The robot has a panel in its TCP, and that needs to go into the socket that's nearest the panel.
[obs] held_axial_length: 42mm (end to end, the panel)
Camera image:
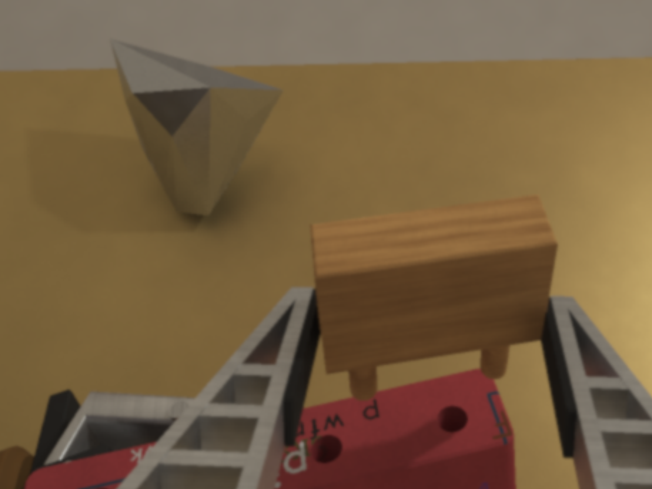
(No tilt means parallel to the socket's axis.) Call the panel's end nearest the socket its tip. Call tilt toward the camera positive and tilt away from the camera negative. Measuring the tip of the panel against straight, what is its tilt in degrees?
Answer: -13.1°
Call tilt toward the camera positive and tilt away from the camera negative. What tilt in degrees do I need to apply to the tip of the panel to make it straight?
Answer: +13.1°
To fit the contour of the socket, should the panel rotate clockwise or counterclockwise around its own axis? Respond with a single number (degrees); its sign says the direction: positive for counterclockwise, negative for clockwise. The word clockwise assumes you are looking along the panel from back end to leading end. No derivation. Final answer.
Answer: 2.7
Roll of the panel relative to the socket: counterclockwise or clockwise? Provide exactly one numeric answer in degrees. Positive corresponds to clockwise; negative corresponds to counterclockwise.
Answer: 2.7
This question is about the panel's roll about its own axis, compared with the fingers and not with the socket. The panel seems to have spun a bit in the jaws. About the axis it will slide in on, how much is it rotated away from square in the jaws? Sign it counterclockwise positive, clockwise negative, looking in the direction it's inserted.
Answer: 11.9°
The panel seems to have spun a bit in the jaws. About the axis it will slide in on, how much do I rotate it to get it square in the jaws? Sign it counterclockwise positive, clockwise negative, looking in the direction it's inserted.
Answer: -11.9°
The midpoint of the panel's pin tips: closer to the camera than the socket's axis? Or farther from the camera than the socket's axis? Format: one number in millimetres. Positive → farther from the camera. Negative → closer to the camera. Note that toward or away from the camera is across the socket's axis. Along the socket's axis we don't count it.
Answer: 1
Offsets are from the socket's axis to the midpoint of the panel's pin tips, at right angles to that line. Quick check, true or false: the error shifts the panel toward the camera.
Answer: False
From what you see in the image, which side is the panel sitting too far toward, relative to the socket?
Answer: The right
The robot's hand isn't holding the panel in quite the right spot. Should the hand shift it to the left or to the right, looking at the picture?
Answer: It should shift it to the left.
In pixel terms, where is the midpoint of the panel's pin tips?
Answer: (429, 378)
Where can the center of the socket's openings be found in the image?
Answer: (390, 433)
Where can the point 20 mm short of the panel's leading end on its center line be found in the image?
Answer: (430, 316)
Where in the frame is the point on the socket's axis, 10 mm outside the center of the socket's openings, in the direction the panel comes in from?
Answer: (385, 396)
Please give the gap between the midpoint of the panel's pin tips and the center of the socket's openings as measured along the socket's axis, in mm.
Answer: 12
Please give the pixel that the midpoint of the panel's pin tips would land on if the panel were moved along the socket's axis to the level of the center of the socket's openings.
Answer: (433, 423)
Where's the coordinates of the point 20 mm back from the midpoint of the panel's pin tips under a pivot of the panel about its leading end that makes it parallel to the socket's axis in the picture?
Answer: (421, 296)
